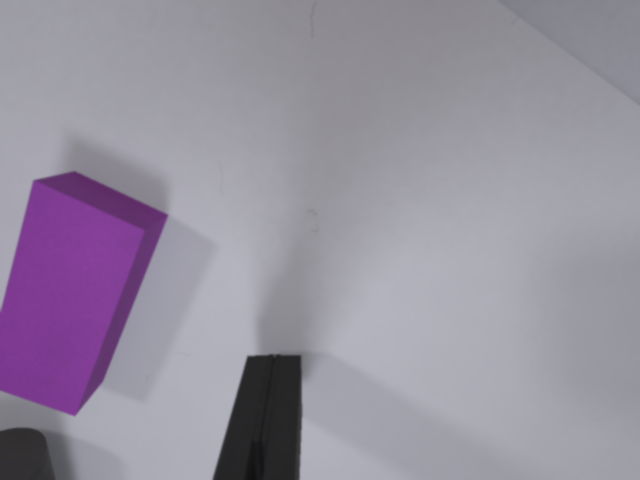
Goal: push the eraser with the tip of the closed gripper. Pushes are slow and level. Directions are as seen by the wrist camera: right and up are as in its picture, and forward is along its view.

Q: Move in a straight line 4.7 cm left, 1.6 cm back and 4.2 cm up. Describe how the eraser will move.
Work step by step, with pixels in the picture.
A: The push goes from (276, 383) to (49, 221).
In the picture, it goes mostly left.
The center of mass is at (74, 300).
The push's line passes above the center of mass.
Pushing left, above the center of mass, turns it counterclockwise.
Answer: It slides, and turns counterclockwise by about 45° (seen from above).

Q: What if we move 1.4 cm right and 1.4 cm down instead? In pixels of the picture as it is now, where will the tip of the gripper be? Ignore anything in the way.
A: (330, 435)
